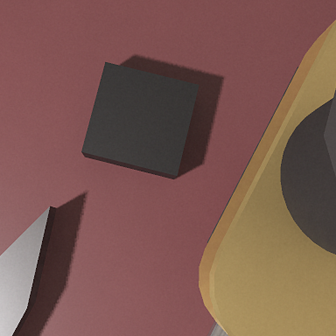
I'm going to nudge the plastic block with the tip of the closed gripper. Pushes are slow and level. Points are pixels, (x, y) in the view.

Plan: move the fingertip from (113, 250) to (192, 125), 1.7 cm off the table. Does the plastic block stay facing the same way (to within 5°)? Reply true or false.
false

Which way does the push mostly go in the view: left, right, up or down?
up
